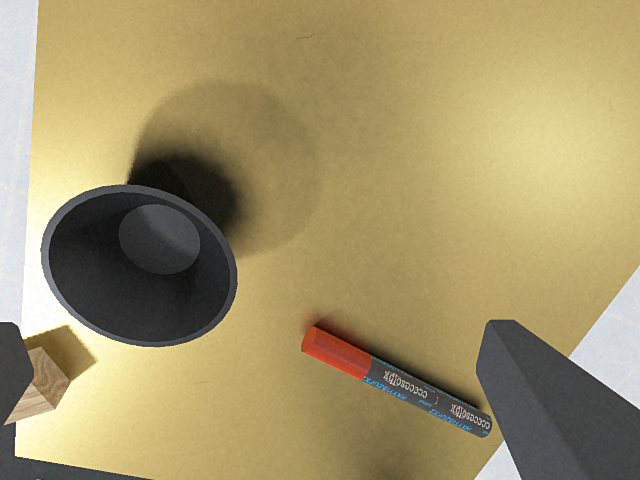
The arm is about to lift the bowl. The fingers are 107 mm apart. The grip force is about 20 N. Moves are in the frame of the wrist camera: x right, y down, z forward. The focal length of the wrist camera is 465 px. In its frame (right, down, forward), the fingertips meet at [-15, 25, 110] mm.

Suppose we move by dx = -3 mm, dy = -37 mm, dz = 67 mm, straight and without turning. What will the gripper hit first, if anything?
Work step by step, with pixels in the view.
Path of the gripper's tip: [258, 346] to [274, 210]
Height above the table: 133 mm to 57 mm
Nothing is in the way.
Answer: Nothing

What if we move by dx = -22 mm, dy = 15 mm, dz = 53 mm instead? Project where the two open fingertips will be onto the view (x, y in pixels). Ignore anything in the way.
[58, 355] and [366, 353]

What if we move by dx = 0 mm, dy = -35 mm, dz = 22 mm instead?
[76, 205] and [454, 207]

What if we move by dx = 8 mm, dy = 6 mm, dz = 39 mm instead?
[127, 340] and [462, 338]
